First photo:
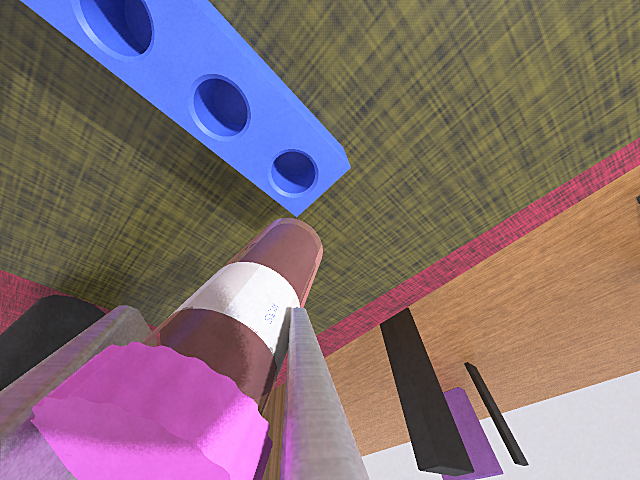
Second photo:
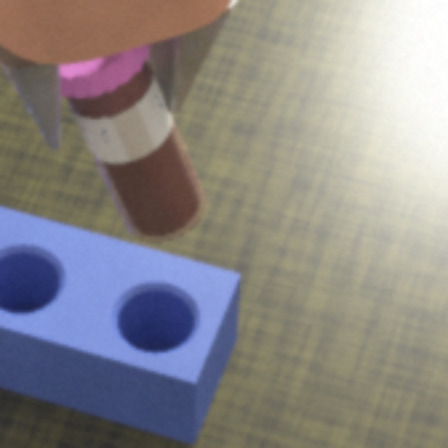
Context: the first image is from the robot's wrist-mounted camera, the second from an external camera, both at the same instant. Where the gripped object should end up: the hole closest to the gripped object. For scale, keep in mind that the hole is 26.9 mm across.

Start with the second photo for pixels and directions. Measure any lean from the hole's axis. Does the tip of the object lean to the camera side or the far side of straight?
It leans to the camera side, by 7°.
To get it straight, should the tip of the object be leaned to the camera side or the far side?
Lean it 7° to the far side.
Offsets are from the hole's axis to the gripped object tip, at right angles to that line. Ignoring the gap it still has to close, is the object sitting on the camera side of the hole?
Yes
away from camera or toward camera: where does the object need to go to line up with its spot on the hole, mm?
away from camera, 3.9 mm
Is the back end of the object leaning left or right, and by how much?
Left, 17°
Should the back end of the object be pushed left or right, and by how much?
Right, 17°
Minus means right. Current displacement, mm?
-3.9 mm
